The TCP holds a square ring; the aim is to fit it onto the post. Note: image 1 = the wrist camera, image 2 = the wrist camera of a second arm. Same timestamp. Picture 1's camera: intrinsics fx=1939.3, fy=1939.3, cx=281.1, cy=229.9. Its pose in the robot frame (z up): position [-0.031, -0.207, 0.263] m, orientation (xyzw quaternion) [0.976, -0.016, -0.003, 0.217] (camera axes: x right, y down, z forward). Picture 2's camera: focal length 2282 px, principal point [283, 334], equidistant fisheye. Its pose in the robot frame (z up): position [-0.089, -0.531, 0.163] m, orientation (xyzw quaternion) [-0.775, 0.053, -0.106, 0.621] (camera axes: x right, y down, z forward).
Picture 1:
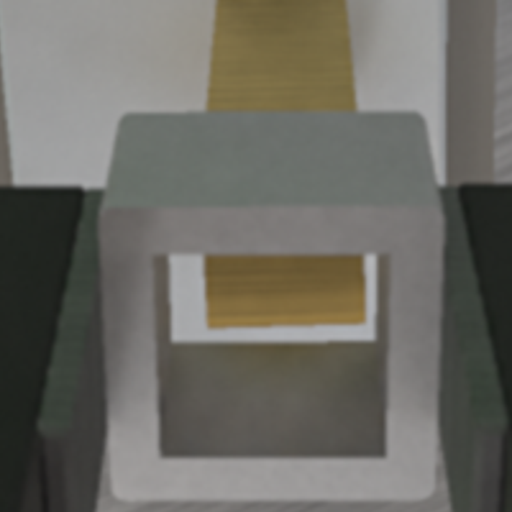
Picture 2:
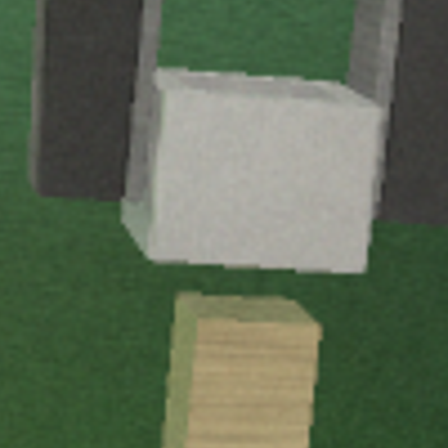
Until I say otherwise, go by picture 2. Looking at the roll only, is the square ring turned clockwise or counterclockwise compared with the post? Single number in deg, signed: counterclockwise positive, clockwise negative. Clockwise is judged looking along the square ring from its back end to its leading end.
-2

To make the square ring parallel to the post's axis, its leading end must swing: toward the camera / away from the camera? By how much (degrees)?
0°

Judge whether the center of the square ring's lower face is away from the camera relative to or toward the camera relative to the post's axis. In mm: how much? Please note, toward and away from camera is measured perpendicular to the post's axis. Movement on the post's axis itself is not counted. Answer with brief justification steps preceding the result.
Picture 2: leading end at [239, 247], post at [247, 309]
Picture 1: leading end at [273, 249], post at [284, 254]
Let g be the gap along the axis, d the offset away from picture 2's camera, and s the offset to the right in picture 2
s ≈ -1.6 mm
In picture 2 it looks 7.1 mm out along the axis: 0.98 g + 0.2 d = 7.1
In picture 1 it looks -0.4 mm out along the axis: 0.44 g - 0.88 d + 0.17 s = -0.4
Solving: g = 6.5 mm, d = 3.4 mm
Final answer: Away, 3.4 mm
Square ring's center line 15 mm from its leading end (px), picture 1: [272, 335]
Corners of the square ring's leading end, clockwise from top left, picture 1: [117, 110], [426, 109], [418, 379], [128, 380]
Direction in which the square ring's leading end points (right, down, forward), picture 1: [0.00, -0.42, 0.91]
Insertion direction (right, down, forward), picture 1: [0.00, -0.42, 0.91]
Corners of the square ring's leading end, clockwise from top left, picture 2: [120, 221], [322, 234], [367, 274], [147, 261]
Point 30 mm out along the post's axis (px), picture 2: [272, 49]
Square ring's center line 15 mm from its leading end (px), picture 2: [251, 118]
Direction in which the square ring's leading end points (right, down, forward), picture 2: [-0.10, 0.97, 0.21]
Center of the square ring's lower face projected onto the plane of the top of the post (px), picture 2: [234, 302]
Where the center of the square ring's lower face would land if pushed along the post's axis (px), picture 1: [273, 217]

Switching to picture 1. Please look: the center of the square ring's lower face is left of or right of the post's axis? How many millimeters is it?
Left, 0.9 mm
